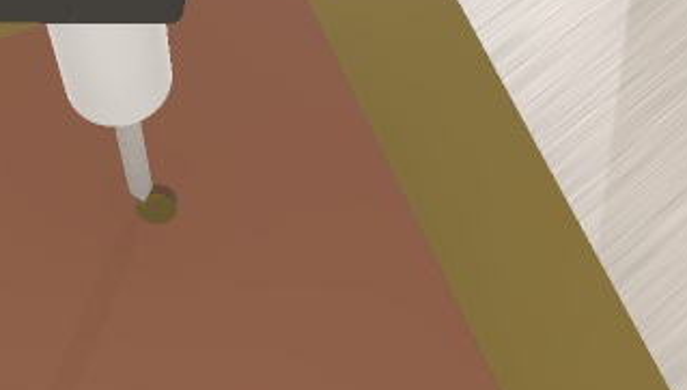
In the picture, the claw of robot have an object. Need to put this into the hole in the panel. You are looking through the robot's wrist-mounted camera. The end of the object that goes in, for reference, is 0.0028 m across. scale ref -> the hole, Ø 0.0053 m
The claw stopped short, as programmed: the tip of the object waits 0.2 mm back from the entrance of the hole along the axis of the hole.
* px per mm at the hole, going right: 8.3
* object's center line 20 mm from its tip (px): [127, 123]
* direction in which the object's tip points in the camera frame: [0.16, 0.35, 0.92]

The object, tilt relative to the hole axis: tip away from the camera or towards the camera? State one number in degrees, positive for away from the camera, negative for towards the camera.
2

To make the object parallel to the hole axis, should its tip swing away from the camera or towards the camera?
towards
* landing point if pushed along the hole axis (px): [143, 200]

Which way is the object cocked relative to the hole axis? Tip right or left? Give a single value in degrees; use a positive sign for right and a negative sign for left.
8
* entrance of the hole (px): [156, 204]
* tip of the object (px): [143, 200]
